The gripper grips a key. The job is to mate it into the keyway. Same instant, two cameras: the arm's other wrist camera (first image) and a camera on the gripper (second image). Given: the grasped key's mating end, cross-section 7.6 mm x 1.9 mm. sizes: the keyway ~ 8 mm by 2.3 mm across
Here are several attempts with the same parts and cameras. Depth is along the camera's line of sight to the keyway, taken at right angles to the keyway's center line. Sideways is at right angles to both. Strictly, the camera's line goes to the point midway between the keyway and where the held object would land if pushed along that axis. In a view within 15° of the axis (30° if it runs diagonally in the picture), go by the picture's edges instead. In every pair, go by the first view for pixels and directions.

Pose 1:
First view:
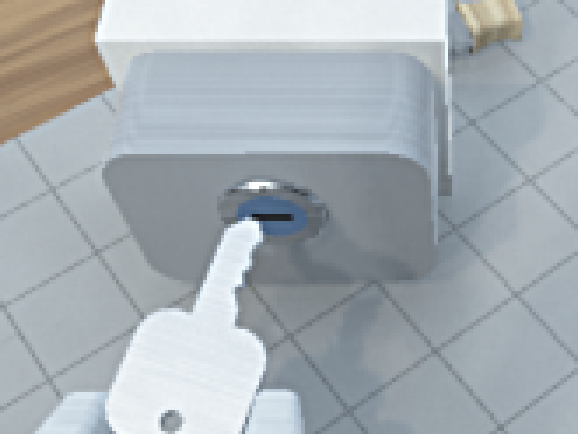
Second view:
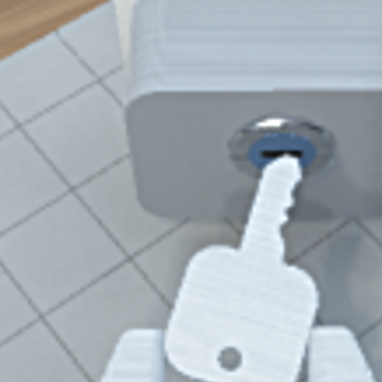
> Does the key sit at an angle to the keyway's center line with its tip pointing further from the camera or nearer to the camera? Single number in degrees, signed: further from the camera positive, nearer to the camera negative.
-16.4
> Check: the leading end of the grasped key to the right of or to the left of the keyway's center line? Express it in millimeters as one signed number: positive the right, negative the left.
-3.2
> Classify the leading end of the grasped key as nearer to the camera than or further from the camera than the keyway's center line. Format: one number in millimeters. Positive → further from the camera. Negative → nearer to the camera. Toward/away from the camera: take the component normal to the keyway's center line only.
-14.9
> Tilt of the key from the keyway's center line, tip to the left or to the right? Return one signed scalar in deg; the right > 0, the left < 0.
13.3
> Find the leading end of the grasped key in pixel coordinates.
[253, 222]

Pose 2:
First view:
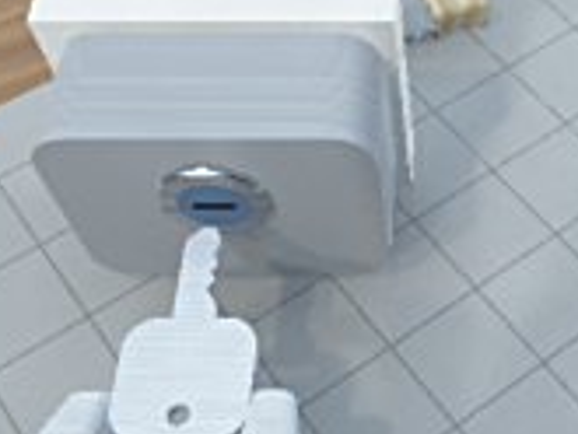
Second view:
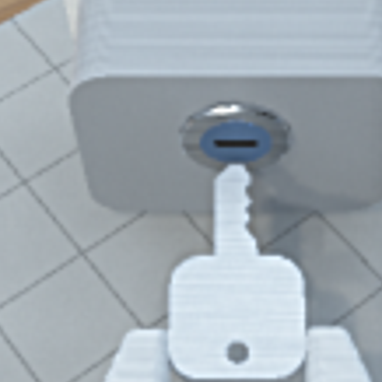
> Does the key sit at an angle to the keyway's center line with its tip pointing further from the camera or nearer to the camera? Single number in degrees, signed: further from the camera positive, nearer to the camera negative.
0.0
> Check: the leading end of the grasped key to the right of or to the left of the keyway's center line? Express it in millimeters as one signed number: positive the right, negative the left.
0.0
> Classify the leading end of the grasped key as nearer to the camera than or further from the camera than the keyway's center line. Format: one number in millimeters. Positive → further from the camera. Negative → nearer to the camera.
0.0
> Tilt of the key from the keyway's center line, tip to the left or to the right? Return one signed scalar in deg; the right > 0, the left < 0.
0.0
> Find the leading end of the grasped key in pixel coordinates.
[210, 230]

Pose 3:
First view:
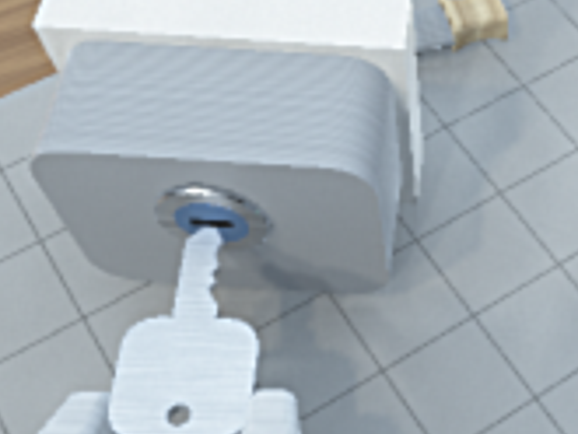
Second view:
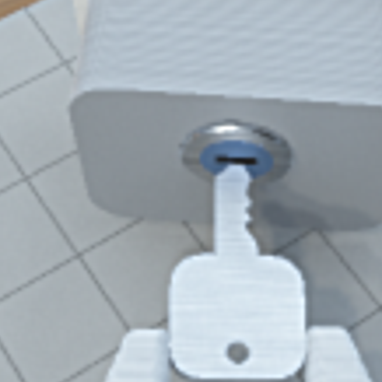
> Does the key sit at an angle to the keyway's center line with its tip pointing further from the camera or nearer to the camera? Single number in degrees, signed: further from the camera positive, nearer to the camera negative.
3.2
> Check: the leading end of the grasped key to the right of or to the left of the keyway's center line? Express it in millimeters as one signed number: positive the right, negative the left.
0.1
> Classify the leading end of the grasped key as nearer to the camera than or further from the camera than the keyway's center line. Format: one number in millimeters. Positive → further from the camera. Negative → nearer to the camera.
0.0
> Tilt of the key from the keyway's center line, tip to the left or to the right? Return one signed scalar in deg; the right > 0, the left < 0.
-3.1
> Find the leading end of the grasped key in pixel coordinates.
[210, 230]

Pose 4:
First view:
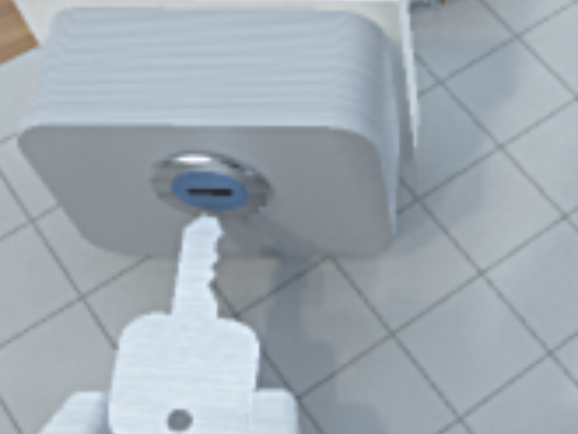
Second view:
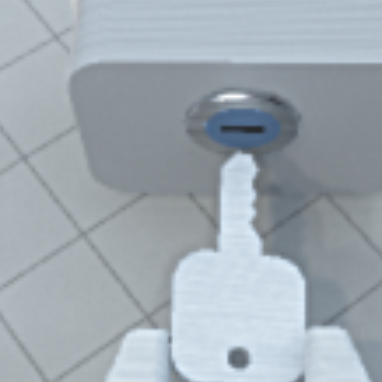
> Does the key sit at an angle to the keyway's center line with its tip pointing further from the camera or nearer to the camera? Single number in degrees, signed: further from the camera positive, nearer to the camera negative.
-5.3
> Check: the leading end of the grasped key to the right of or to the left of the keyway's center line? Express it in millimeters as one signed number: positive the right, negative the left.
0.6
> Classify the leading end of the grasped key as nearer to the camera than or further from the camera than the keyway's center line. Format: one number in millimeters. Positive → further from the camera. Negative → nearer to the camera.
1.9
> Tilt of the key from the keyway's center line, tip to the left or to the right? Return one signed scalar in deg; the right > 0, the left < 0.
-0.5
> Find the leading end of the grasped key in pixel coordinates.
[209, 218]
